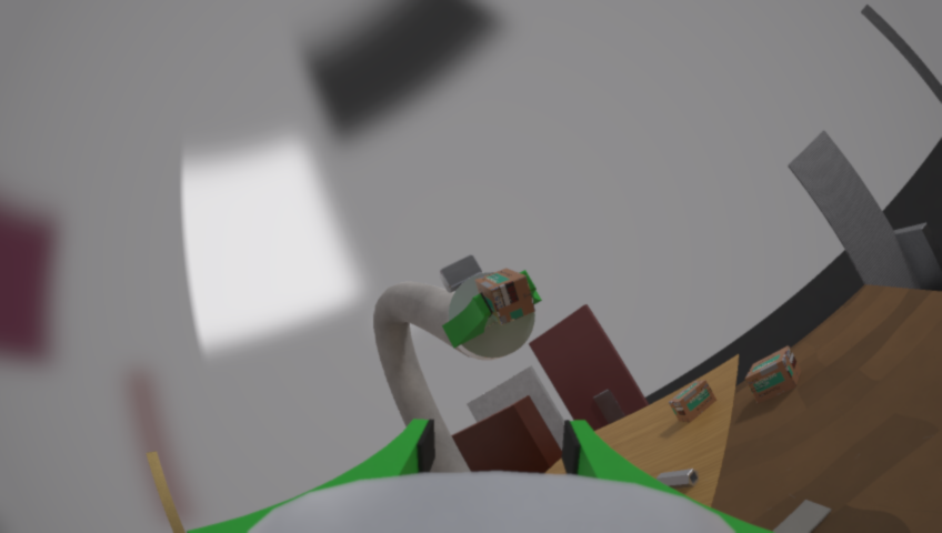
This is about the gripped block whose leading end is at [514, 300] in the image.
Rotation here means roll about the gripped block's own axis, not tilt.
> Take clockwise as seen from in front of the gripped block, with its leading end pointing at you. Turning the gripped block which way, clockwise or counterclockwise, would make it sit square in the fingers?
counterclockwise
